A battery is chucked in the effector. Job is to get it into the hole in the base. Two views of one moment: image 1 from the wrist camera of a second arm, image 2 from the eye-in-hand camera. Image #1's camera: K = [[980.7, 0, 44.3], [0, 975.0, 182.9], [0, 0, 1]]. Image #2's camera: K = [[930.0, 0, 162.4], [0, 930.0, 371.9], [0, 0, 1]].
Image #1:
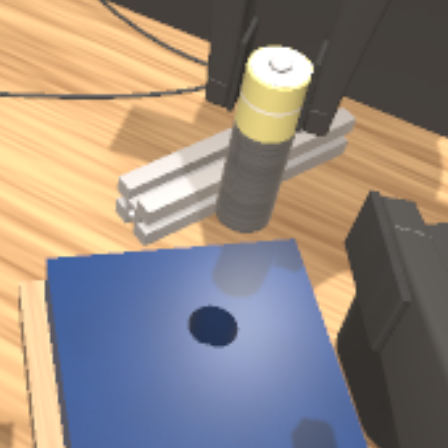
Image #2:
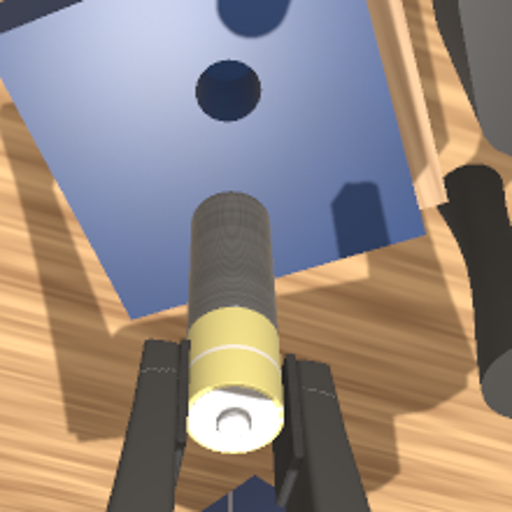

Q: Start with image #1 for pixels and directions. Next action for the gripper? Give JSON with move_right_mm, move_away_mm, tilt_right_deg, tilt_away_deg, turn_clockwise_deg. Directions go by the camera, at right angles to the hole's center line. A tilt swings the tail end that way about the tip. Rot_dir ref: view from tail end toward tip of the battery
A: {"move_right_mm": 0.0, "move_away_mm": 0.0, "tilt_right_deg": 0, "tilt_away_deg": 0, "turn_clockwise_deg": 0}
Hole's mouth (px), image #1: [213, 326]
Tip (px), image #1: [242, 212]
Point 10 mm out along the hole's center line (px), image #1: [217, 307]
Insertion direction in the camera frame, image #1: [-0.01, 0.66, 0.75]
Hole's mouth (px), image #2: [228, 91]
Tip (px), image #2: [230, 224]
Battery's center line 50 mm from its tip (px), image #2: [233, 420]
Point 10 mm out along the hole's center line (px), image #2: [228, 112]
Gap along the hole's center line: 53.6 mm
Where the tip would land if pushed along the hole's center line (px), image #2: [228, 91]
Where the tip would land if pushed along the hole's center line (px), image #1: [213, 326]
